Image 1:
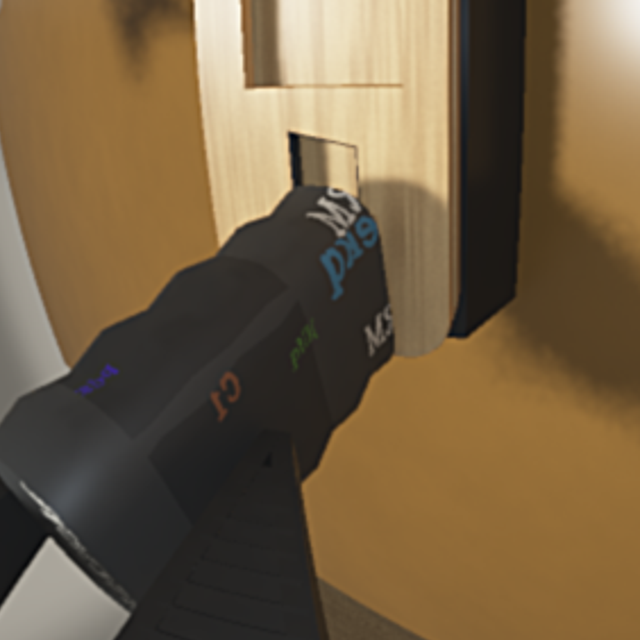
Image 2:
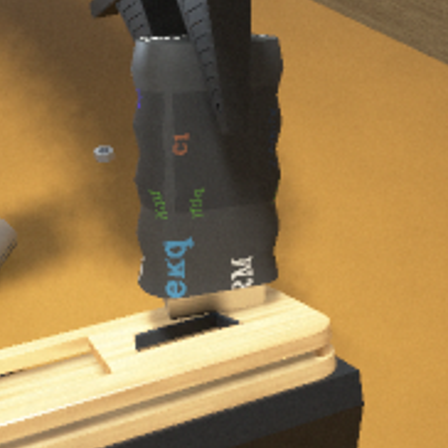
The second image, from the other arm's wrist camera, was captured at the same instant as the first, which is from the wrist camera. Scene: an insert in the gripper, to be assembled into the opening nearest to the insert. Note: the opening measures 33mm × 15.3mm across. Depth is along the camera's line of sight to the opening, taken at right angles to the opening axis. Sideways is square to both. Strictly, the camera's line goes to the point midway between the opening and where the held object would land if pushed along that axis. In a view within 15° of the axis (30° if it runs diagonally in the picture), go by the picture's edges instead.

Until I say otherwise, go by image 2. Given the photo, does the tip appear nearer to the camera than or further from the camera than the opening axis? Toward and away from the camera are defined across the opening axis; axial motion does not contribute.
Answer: further
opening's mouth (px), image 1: (325, 205)
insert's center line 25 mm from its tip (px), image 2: (208, 230)
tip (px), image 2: (209, 303)
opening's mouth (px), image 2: (183, 330)
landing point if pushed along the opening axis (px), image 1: (361, 256)
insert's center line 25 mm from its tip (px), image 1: (297, 326)
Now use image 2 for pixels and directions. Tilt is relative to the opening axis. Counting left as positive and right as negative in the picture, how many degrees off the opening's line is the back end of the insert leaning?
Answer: -8°
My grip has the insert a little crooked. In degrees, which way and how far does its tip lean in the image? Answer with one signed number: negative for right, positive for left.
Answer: 8°
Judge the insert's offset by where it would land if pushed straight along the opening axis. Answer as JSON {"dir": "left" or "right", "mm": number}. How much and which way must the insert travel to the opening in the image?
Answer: {"dir": "left", "mm": 9.4}
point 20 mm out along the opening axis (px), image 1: (287, 238)
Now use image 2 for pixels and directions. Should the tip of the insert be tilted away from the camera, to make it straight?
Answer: No
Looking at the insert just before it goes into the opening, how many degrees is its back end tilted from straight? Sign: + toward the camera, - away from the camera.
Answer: +7°
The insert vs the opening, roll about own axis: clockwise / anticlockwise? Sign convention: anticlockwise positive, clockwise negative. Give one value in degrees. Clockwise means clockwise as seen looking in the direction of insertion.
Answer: 2
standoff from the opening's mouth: 0.0036 m
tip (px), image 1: (356, 263)
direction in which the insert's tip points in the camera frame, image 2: [0.00, 0.95, 0.30]
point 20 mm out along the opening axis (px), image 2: (172, 268)
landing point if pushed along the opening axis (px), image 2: (210, 314)
